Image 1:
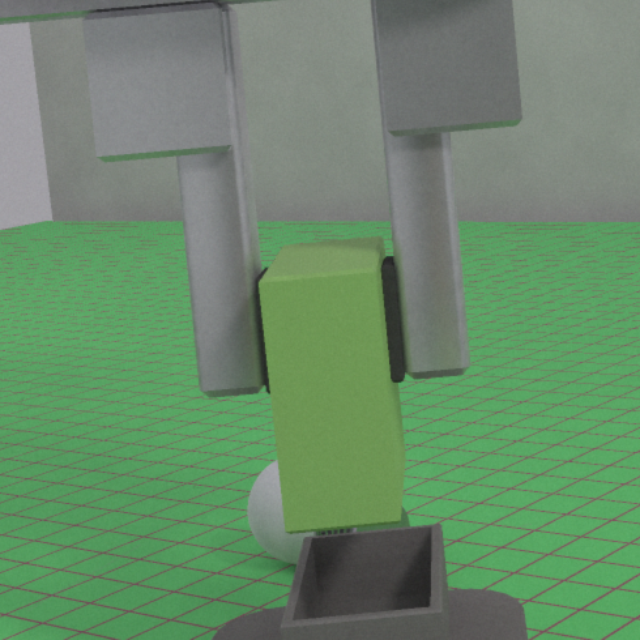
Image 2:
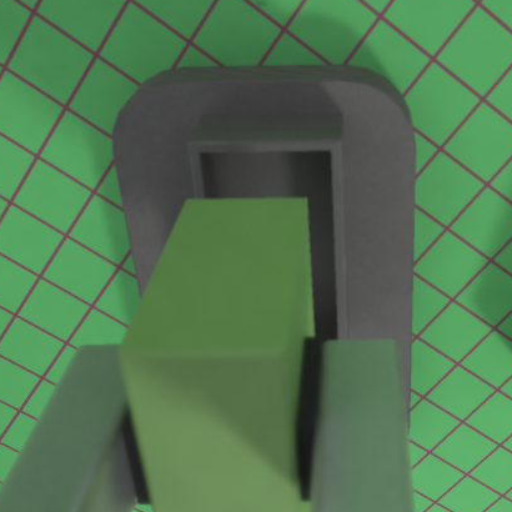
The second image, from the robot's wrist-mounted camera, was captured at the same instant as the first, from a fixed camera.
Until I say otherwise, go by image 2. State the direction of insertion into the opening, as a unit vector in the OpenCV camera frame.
[0.00, -0.52, 0.85]

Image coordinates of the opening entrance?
(274, 263)

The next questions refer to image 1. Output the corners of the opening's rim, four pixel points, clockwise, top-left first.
(312, 538), (431, 526), (430, 606), (292, 620)

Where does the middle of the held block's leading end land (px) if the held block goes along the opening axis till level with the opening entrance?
(357, 571)

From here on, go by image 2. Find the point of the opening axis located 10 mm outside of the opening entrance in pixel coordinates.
(268, 294)

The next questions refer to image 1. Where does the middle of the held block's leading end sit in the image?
(349, 495)

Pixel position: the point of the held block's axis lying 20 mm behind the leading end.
(336, 371)

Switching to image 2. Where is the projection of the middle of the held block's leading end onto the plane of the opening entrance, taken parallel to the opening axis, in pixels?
(265, 265)

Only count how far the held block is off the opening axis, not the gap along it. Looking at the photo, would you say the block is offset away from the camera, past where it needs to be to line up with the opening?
Yes

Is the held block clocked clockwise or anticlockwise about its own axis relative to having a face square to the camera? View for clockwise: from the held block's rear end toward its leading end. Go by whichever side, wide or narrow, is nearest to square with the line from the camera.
anticlockwise

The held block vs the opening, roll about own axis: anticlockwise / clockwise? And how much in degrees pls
0°

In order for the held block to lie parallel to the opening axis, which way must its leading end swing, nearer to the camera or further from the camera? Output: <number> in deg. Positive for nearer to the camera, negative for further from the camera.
0

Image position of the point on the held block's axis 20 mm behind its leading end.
(241, 384)

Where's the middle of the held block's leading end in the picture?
(257, 304)

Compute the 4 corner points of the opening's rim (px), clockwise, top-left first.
(198, 152), (331, 150), (338, 358), (225, 360)

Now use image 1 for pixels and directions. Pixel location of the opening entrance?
(367, 570)
